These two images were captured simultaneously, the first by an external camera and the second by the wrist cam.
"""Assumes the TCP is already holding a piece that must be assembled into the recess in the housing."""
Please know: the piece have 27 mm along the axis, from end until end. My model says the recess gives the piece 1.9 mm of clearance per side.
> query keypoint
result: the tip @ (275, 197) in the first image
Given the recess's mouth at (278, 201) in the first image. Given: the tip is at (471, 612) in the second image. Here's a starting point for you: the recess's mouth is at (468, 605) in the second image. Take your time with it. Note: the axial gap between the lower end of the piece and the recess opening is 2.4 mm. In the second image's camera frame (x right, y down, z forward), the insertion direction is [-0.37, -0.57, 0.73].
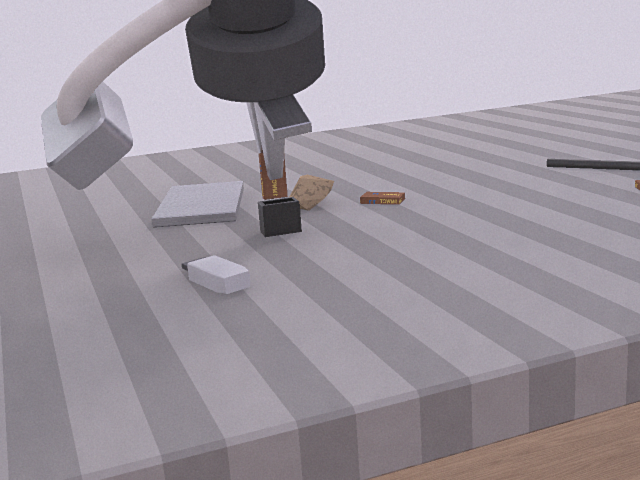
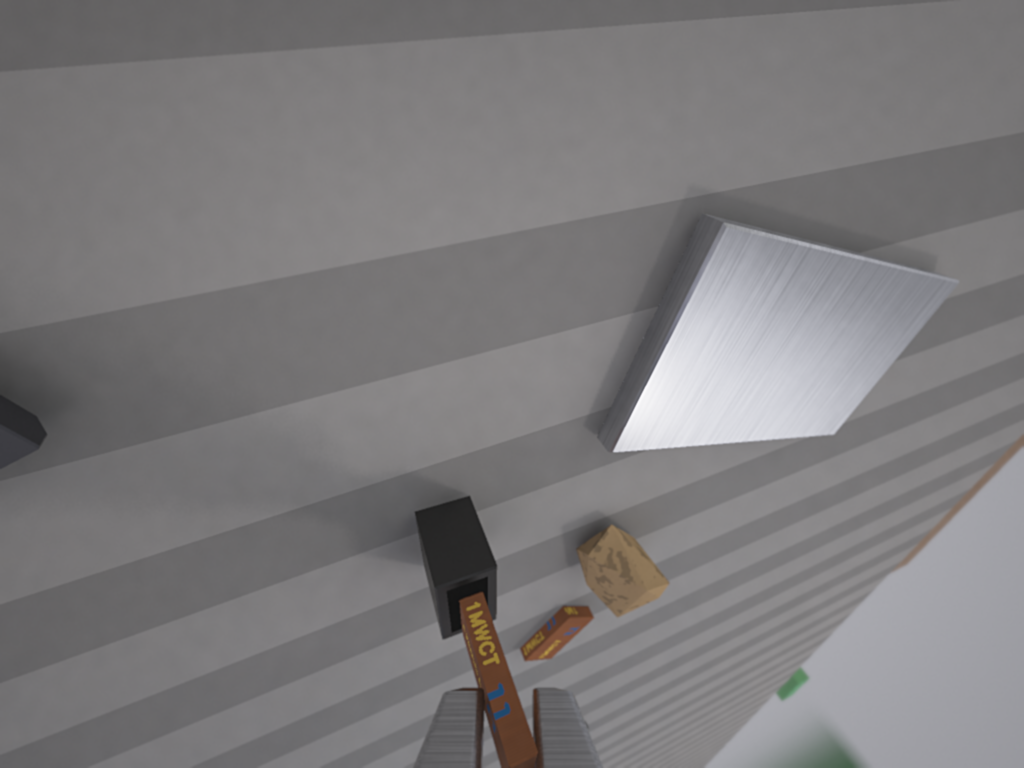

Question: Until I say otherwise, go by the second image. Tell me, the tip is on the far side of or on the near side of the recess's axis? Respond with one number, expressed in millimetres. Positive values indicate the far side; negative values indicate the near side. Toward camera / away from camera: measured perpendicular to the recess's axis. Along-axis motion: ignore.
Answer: -1.8

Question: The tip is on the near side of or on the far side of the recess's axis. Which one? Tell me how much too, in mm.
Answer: near side, 1.8 mm

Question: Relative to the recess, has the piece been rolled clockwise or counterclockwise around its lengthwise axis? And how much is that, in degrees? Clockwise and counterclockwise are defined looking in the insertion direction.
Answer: 0°
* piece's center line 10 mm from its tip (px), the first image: (273, 181)
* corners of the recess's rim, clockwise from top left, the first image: (261, 201), (291, 197), (295, 200), (265, 204)
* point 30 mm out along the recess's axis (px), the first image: (274, 151)
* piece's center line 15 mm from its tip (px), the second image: (496, 691)
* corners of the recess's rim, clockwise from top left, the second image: (446, 590), (487, 576), (488, 618), (451, 633)
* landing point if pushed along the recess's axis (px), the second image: (468, 601)
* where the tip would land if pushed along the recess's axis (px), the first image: (275, 201)

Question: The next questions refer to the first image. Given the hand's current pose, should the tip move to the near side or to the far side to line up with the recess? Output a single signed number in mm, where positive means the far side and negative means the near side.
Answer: 0.4
